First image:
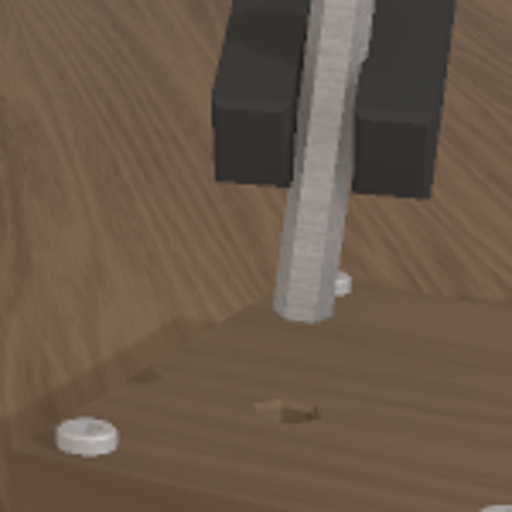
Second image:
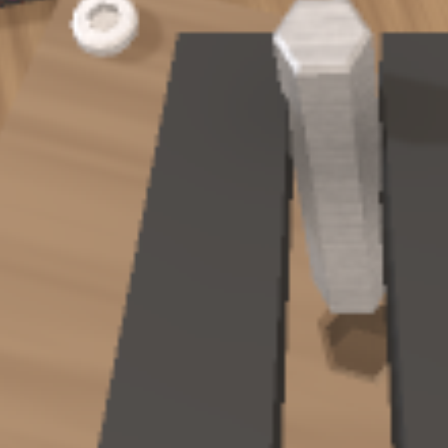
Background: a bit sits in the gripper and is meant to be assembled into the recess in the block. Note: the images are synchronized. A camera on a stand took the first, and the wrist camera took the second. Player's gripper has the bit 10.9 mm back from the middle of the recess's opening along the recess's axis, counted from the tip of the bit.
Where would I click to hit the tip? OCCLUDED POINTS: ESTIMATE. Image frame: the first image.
(301, 315)

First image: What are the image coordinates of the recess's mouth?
(286, 411)

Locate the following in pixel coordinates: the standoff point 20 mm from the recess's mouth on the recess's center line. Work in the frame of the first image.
(299, 231)

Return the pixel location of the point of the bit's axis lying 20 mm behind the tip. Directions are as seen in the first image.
(325, 133)

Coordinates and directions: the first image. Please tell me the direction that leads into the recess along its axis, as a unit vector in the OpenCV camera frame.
[-0.06, 0.96, 0.29]

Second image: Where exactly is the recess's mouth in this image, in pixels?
(363, 333)

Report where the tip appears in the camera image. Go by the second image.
(352, 279)

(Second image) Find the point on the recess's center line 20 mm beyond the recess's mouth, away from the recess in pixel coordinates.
(365, 233)

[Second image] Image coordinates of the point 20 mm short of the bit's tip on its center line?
(337, 153)

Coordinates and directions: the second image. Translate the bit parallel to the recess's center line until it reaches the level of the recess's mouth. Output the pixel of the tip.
(352, 331)

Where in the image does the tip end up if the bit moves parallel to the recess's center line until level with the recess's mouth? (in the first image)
(294, 412)

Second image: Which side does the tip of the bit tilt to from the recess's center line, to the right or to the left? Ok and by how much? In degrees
right, 3°

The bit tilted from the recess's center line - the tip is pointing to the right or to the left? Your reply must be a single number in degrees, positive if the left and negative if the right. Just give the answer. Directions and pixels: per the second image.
-3

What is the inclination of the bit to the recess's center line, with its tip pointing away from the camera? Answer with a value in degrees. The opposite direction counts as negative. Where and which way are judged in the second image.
-2

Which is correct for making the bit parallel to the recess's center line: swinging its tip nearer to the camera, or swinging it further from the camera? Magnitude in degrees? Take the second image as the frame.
further, 2°

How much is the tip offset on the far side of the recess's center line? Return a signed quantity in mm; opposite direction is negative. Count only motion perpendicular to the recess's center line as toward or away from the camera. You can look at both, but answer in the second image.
0.2

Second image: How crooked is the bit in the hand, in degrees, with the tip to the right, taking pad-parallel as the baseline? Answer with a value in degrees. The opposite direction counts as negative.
4

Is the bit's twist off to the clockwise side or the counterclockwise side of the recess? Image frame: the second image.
counterclockwise

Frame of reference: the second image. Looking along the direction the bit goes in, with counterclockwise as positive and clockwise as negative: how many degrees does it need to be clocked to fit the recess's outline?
-15°

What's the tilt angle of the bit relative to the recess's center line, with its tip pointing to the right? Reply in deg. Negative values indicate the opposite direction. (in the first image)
-3

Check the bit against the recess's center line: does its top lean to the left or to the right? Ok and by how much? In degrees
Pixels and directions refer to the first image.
right, 3°

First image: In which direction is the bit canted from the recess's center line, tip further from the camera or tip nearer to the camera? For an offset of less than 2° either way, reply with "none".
further

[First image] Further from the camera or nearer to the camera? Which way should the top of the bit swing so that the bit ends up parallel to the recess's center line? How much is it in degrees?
further, 3°
